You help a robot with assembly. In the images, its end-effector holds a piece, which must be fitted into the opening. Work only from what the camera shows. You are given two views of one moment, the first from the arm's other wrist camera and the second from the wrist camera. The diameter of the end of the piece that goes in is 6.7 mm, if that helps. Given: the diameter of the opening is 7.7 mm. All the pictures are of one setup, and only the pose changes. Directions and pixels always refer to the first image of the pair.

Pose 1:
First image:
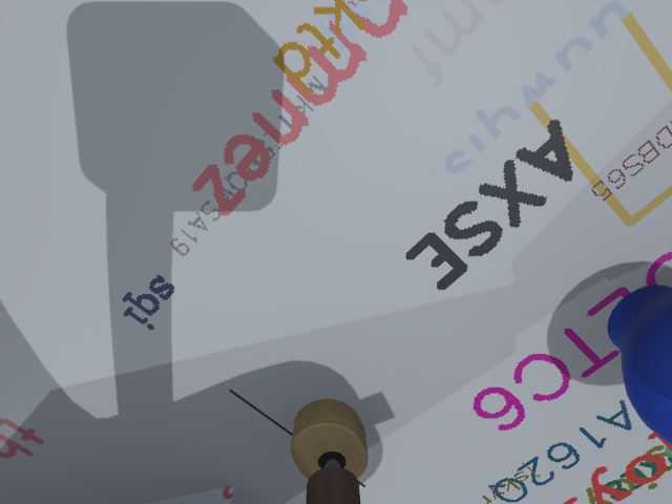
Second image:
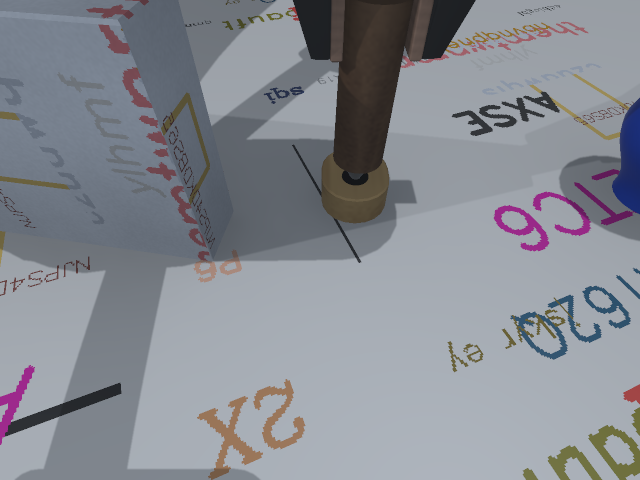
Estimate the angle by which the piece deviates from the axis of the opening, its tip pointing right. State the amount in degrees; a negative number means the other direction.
-1

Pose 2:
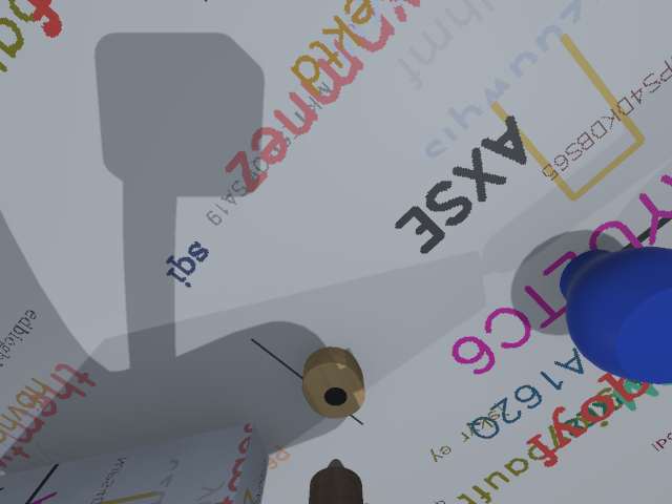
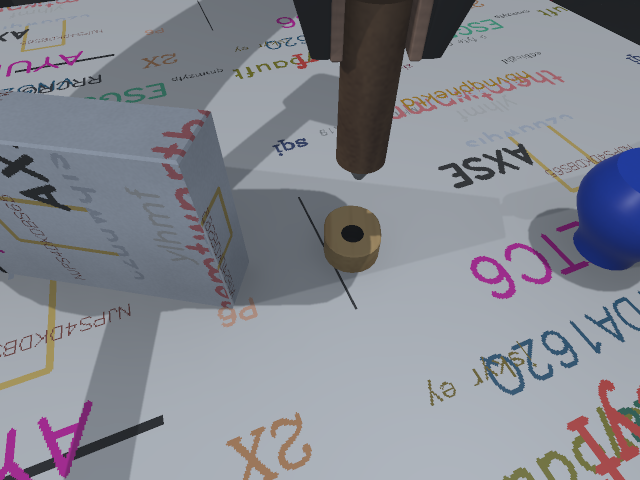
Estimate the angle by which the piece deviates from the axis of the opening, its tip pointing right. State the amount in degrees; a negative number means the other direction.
0

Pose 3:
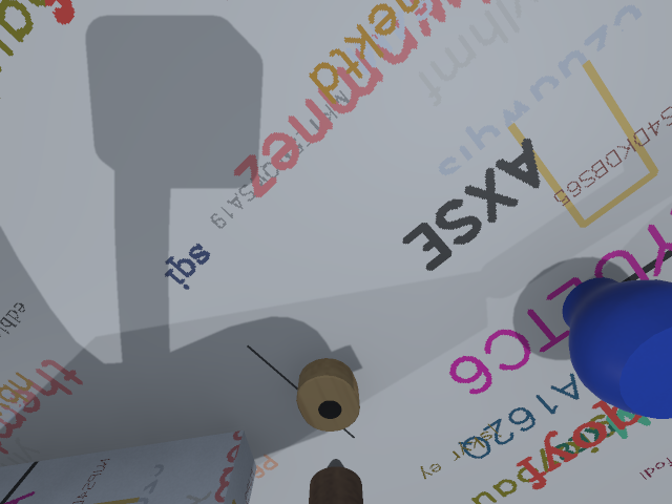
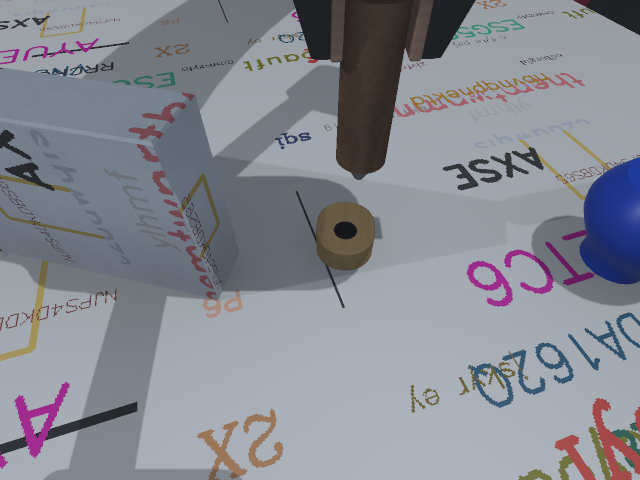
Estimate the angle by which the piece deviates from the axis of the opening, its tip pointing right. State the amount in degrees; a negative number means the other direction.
0

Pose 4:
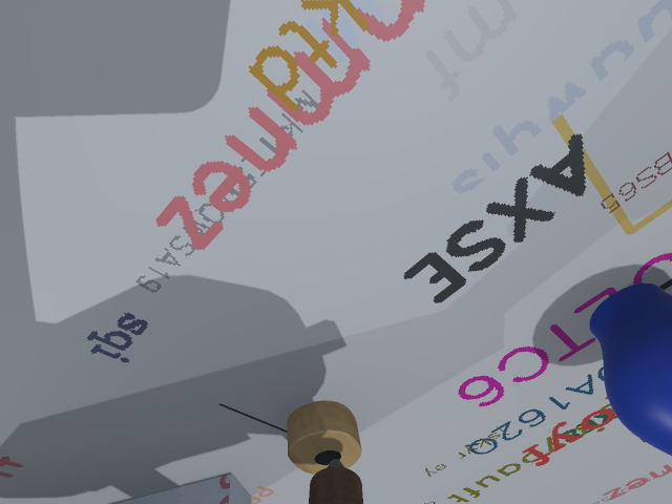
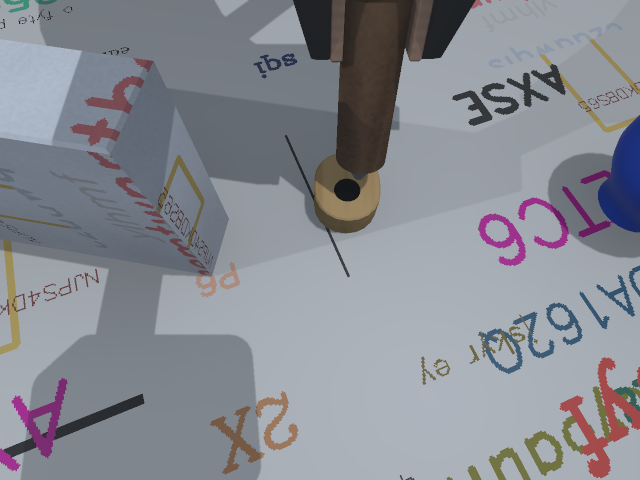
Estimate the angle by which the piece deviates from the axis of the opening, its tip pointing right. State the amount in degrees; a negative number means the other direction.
6

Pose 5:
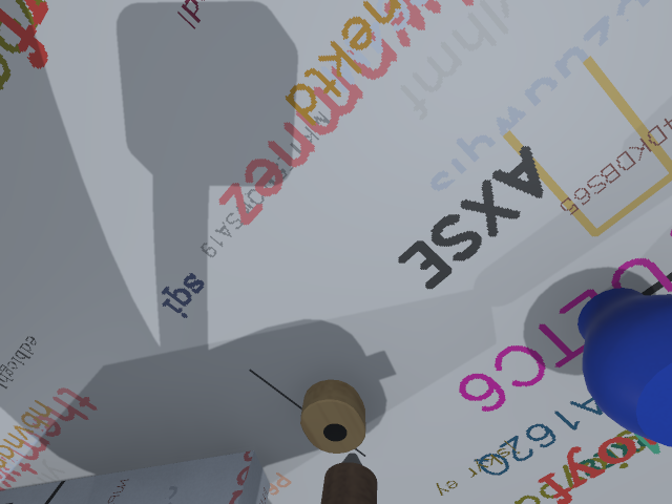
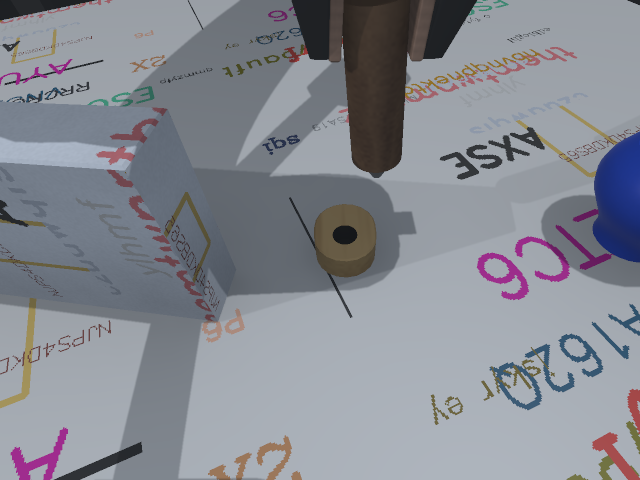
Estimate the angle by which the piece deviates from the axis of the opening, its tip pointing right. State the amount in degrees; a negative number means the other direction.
3

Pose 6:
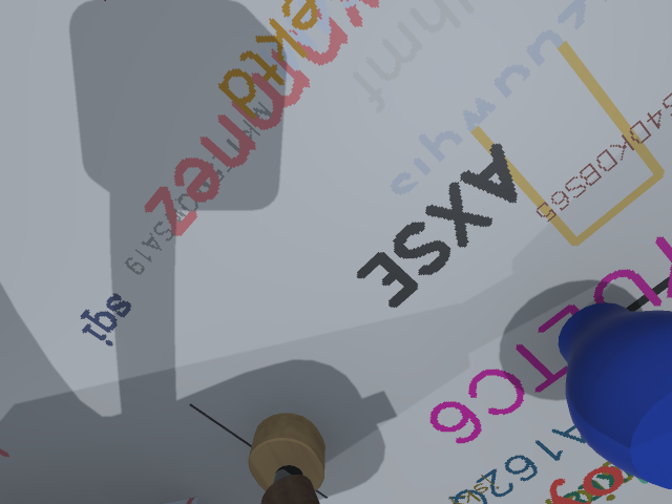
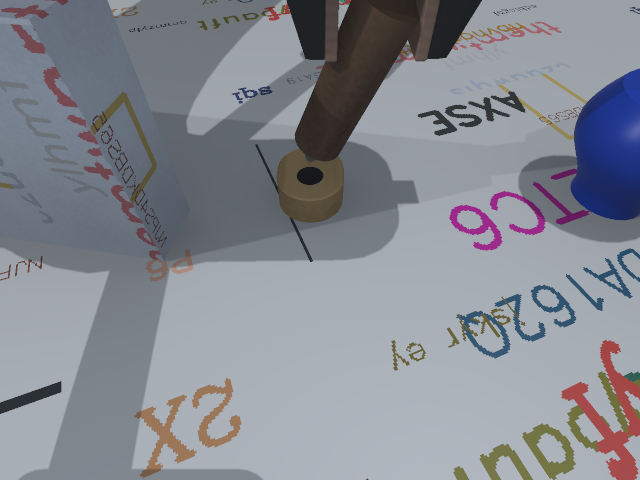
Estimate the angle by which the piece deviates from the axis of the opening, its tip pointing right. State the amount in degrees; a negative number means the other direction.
-22
